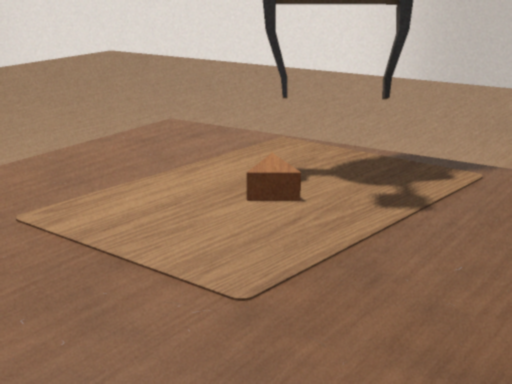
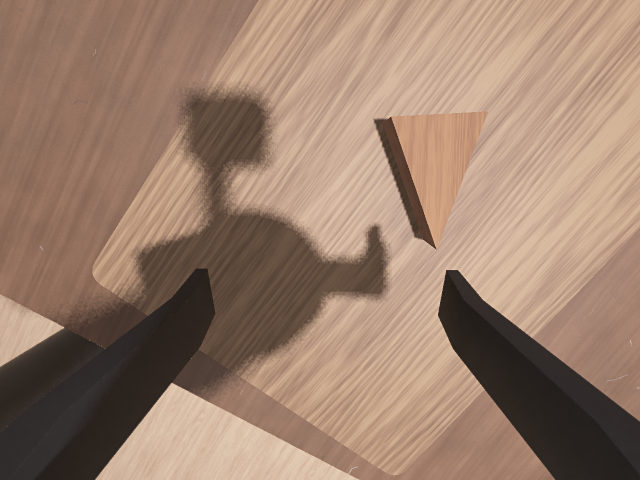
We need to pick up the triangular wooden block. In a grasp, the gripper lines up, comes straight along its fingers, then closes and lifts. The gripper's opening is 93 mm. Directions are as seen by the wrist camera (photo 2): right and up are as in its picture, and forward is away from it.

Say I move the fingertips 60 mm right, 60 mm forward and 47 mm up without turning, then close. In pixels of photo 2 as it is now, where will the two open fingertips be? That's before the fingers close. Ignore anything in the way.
[347, 195] and [509, 195]

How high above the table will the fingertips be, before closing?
11 mm

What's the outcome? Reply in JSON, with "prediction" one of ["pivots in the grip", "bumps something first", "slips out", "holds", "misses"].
{"prediction": "holds"}

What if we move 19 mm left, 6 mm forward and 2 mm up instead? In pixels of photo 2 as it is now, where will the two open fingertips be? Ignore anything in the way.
[172, 284] and [392, 285]

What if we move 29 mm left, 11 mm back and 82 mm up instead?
[126, 77] and [374, 76]

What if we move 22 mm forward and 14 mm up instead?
[226, 255] and [425, 256]

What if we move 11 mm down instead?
[210, 318] and [440, 320]

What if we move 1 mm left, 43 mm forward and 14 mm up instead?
[235, 254] and [411, 254]

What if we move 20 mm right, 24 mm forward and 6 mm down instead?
[269, 296] and [466, 297]

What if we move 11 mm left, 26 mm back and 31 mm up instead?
[154, 209] and [437, 209]

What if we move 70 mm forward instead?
[247, 274] and [400, 275]
